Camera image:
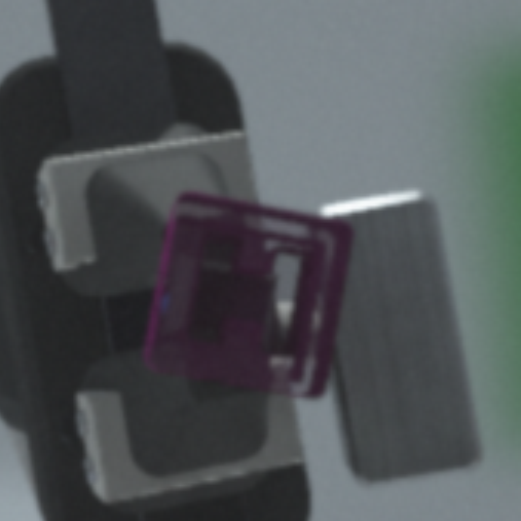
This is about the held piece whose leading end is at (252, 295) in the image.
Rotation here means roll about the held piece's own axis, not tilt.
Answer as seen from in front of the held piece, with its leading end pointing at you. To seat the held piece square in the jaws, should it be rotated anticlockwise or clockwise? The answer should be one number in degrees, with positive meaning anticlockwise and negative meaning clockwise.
21

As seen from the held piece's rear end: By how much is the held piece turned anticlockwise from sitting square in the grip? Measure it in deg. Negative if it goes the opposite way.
21

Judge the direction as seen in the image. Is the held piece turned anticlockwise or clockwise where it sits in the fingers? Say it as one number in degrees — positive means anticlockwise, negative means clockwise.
-21

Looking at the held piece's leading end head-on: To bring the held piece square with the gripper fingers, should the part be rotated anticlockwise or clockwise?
anticlockwise
